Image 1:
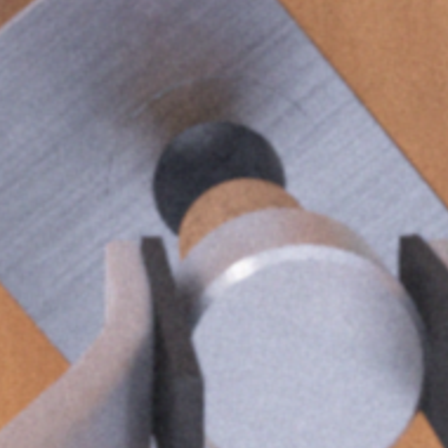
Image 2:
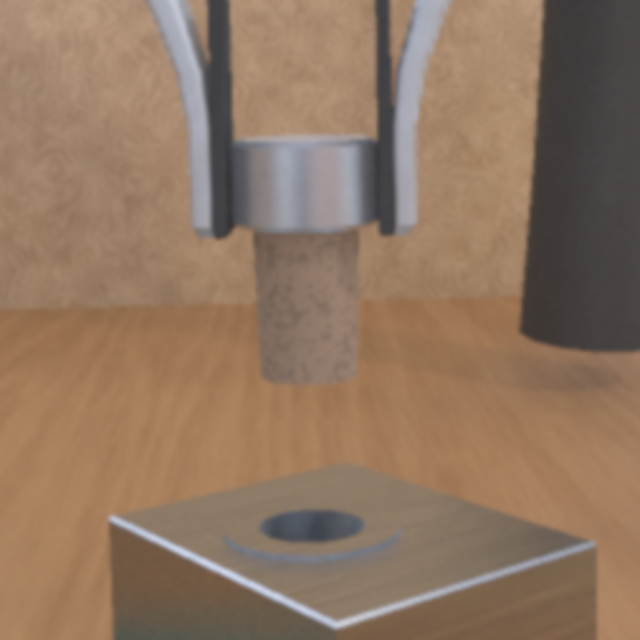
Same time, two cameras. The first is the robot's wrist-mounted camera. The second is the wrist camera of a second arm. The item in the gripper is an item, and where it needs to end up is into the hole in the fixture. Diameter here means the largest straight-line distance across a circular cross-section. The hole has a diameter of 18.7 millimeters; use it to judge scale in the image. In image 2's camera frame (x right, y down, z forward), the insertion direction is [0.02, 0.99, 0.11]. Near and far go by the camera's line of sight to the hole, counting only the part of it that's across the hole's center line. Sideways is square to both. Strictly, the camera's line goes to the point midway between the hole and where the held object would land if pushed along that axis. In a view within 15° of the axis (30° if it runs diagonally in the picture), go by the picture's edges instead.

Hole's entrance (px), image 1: (219, 186)
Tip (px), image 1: (246, 244)
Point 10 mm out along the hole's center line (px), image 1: (228, 206)
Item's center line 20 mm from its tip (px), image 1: (271, 299)
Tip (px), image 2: (308, 374)
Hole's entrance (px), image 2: (311, 525)
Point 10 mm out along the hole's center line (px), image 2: (310, 470)
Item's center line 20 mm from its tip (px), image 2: (306, 260)
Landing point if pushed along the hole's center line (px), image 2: (311, 525)
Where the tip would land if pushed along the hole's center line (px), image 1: (219, 186)
